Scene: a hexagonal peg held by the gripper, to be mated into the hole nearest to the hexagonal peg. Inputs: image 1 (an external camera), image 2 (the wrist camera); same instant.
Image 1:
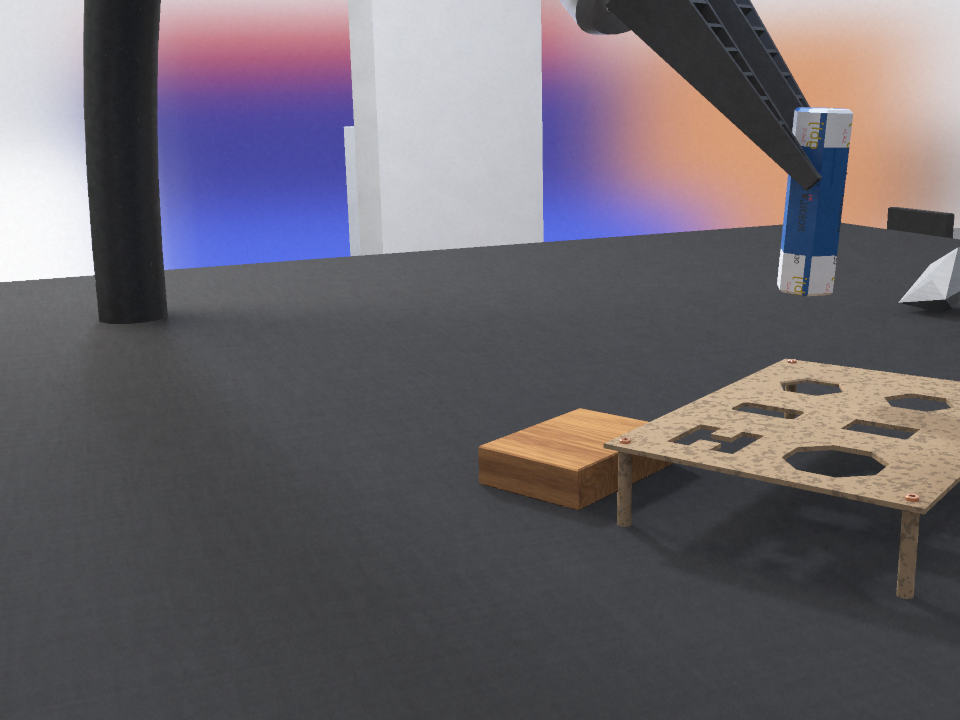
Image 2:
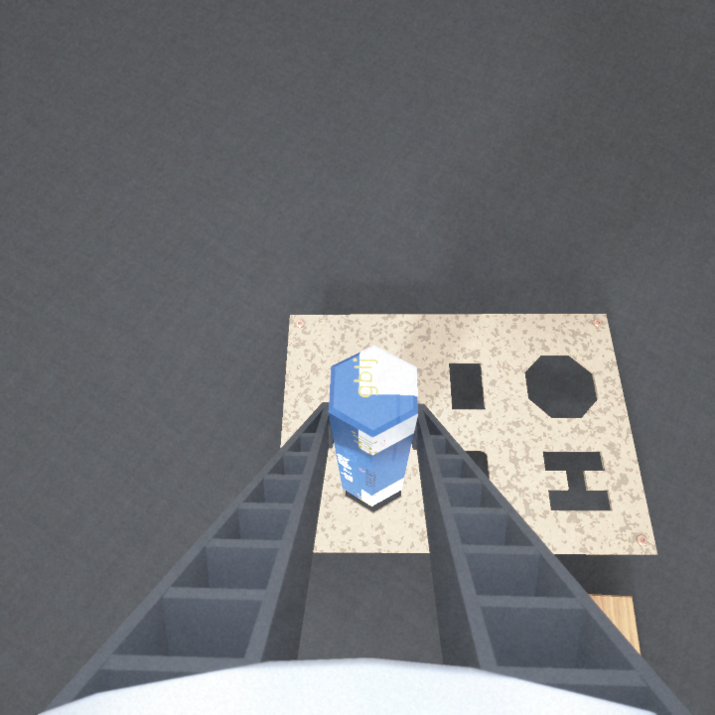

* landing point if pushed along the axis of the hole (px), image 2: (371, 492)
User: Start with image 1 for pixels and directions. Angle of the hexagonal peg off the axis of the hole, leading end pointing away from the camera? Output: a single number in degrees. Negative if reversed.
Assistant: +1.4
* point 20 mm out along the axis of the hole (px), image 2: (373, 469)
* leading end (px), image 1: (804, 291)
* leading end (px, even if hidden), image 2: (372, 472)
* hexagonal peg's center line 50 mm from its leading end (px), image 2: (372, 422)
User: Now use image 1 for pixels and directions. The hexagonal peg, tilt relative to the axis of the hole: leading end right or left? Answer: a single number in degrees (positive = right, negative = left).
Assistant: -3.3
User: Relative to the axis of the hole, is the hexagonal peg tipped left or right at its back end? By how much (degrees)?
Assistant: right, 3.3°
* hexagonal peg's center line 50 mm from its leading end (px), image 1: (817, 168)
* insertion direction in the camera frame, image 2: [0.02, 0.42, 0.91]
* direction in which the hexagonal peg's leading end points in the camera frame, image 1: [-0.02, 0.96, 0.28]
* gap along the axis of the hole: 40 mm
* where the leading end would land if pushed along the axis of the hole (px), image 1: (799, 384)
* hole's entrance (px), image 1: (812, 386)
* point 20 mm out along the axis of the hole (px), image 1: (814, 340)
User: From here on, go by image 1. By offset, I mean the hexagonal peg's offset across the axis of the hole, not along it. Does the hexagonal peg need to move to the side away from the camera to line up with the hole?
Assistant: No
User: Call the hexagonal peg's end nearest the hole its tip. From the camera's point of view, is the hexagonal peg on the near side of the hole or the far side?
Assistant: The far side.
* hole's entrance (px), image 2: (373, 479)
